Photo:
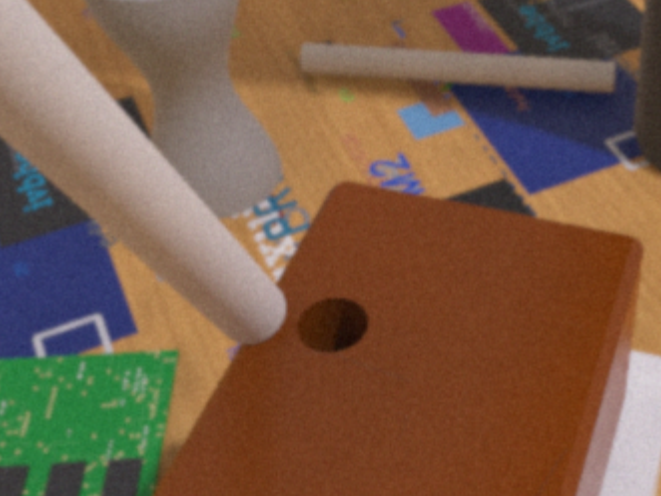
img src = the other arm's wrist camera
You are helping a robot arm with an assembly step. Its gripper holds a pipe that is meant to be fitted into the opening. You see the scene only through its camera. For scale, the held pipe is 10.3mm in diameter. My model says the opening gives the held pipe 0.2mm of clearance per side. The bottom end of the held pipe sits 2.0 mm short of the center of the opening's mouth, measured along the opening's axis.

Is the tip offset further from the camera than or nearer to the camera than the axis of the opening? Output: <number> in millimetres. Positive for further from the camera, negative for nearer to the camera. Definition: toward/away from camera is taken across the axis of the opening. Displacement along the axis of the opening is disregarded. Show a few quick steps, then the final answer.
Tip at (252, 311), opening at (332, 324)
Gap along the axis ≈ 2.0 mm
Pushed straight in, it lands at (254, 320)
Its miss has a component of 22.2 px further from the camera
Scale that way ≈ 5.01 px/mm
Offset = 22.2 / 5.01 = 4.4 mm
Final answer: 4.4

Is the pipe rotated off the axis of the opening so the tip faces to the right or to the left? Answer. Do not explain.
right

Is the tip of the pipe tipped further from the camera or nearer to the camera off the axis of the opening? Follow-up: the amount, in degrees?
18 degrees further

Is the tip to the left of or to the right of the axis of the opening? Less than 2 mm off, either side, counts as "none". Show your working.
Tip at (252, 311), opening at (332, 324)
Gap along the axis ≈ 2.0 mm
Pushed straight in, it lands at (254, 320)
Its miss has a component of 74.9 px to the left
Scale that way ≈ 6.86 px/mm
Offset = 74.9 / 6.86 = 10.9 mm
Final answer: left

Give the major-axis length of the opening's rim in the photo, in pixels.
73

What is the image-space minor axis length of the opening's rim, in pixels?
54

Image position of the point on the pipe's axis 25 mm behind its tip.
(184, 243)

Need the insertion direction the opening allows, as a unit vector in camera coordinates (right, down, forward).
[-0.01, 0.66, 0.75]

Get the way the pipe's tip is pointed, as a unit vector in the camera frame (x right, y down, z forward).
[0.10, 0.35, 0.93]

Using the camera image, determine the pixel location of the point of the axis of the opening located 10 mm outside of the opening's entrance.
(323, 279)
